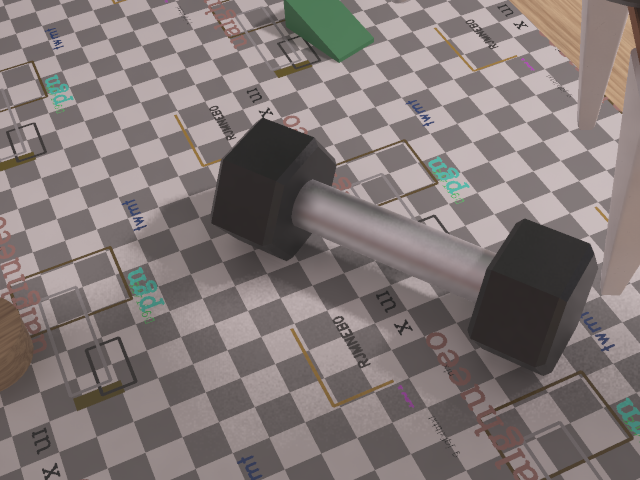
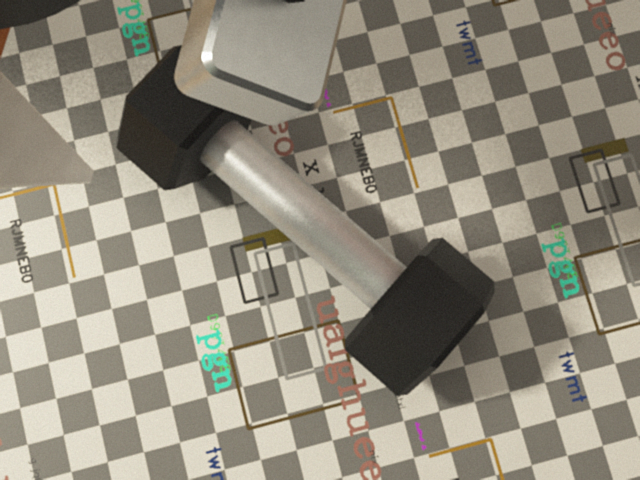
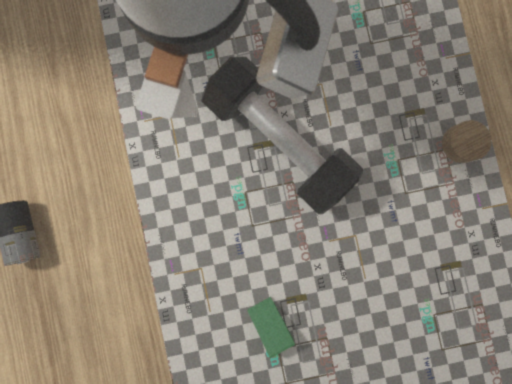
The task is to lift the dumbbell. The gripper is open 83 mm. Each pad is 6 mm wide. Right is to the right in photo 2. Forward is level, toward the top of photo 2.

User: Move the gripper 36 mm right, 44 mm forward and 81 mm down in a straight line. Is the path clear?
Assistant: No.
